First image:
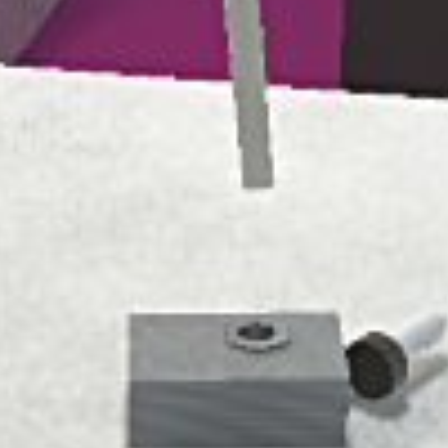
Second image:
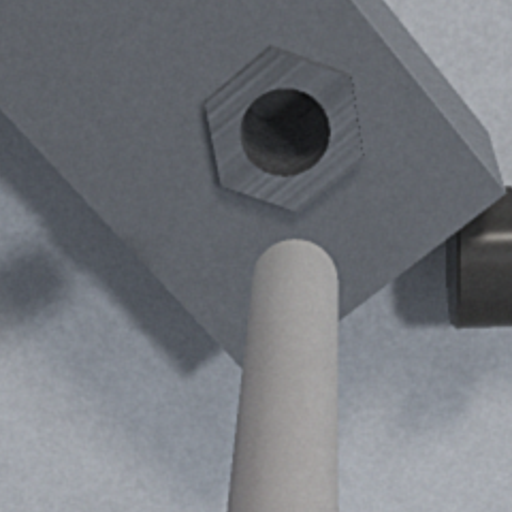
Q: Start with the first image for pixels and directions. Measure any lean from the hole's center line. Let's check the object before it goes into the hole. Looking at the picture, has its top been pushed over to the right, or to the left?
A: Left

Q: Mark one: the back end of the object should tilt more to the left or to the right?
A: right
